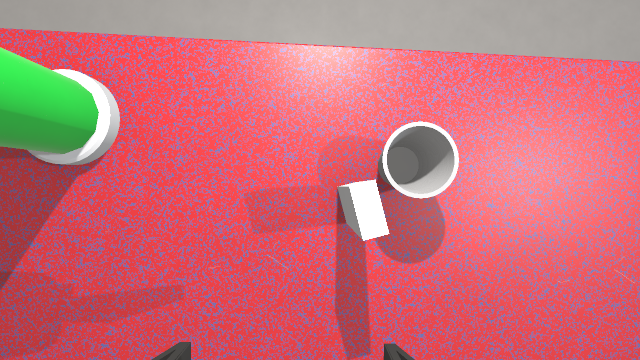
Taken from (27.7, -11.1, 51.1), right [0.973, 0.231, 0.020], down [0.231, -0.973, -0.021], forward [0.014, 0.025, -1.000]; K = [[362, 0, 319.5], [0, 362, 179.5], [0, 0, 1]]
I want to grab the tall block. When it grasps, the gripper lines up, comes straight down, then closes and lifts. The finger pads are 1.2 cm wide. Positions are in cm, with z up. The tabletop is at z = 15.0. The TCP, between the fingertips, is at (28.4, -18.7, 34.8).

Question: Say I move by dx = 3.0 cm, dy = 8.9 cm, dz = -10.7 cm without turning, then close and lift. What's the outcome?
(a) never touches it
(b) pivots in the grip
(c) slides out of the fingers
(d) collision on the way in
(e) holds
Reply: e

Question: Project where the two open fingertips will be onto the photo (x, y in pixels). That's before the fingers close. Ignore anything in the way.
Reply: (307, 181) and (421, 182)
